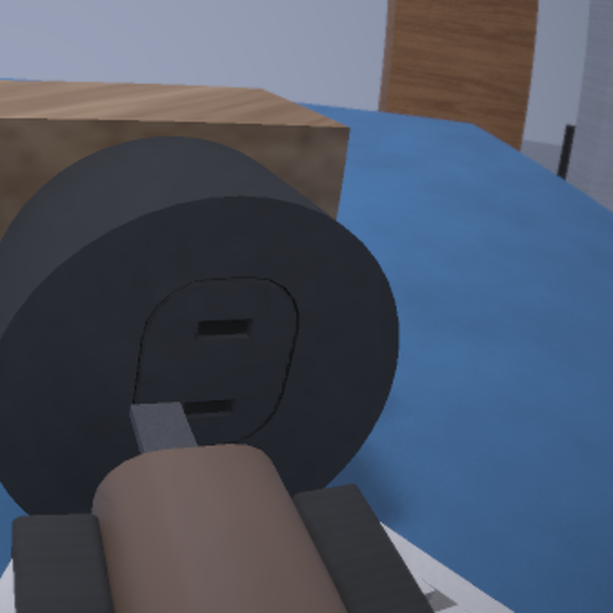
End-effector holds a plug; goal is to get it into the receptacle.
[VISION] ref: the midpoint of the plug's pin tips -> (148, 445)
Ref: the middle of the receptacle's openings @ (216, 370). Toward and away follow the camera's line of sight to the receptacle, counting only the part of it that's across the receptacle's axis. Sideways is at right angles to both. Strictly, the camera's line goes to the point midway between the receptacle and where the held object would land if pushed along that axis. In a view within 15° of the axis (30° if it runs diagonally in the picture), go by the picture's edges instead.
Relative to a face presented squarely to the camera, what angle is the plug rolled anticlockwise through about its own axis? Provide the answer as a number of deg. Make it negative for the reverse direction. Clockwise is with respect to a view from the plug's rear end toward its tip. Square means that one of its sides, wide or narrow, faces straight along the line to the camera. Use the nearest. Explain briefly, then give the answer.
Across its tip, its midline runs from (124, 446) to (171, 443)
Square to the camera, that would run from (124, 452) to (171, 437)
So it's rolled about 19° clockwise
So: -19
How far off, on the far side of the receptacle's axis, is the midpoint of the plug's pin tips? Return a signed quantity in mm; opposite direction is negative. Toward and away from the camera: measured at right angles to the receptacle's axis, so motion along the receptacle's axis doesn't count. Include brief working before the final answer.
Tip at (148, 445), receptacle at (216, 370)
Gap along the axis ≈ 5.2 mm
Pushed straight in, it lands at (140, 421)
Its miss has a component of 16.7 px further from the camera
Scale that way ≈ 5.66 px/mm
Offset = 16.7 / 5.66 = 3.0 mm
So: 3.0
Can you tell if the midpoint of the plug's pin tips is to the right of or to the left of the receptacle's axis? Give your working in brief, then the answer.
Tip at (148, 445), receptacle at (216, 370)
Gap along the axis ≈ 5.2 mm
Pushed straight in, it lands at (140, 421)
Its miss has a component of 89.4 px to the left
Scale that way ≈ 7.47 px/mm
Offset = 89.4 / 7.47 = 12.0 mm
So: left
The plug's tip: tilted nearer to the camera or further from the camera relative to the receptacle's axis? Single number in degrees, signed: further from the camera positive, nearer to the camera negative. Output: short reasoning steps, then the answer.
If it were straight, the plug would be seen about 42° from end-on
It's seen about 42° from end-on
Its rear end leans 42 - 42 = 0°
So: 0
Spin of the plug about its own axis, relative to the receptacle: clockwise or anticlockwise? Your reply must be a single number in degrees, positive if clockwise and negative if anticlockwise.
-1
